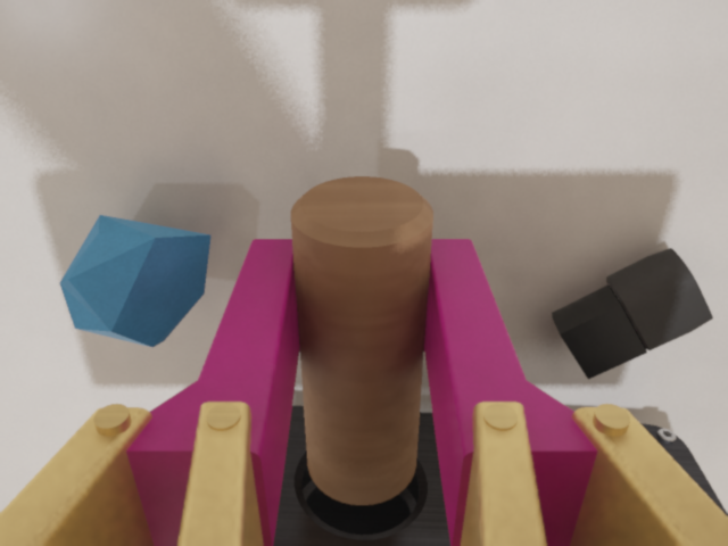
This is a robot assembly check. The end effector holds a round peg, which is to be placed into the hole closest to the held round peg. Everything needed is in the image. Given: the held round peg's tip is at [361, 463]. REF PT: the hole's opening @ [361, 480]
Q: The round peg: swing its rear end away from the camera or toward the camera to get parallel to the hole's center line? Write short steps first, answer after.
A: If it were straight, the round peg would be seen about 41° from end-on
It's seen about 40° from end-on
Its rear end leans 41 - 40 = 1° toward the camera, so its tip points away from the camera
Answer: Away
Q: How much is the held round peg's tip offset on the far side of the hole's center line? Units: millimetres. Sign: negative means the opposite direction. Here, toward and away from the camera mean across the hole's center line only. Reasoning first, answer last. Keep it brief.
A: Tip at [361, 463], hole at [361, 480]
Gap along the axis ≈ 3.9 mm
Pushed straight in, it lands at [360, 474]
Its miss has a component of 5.7 px away from the camera
Scale that way ≈ 3.15 px/mm
Offset = 5.7 / 3.15 = 1.8 mm
Answer: 1.8
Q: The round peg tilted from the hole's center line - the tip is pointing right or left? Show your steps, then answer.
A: Tip at [361, 463]
50 mm back along its center line: [361, 304]
If it were straight, that would be at [378, 301]
The difference has a component of 16.5 px left
At about 4.73 px/mm, that's 16.5 / 4.73 = 3.5 mm
Its rear end leans asin(3.5 / 50) = 4° that way, so its tip points right
Answer: Right
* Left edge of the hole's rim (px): [303, 473]
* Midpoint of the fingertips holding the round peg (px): [361, 285]
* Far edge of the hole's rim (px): [365, 436]
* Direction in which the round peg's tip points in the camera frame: [0.00, 0.85, 0.53]
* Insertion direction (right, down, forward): [-0.07, 0.86, 0.51]
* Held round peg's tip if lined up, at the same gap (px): [362, 469]
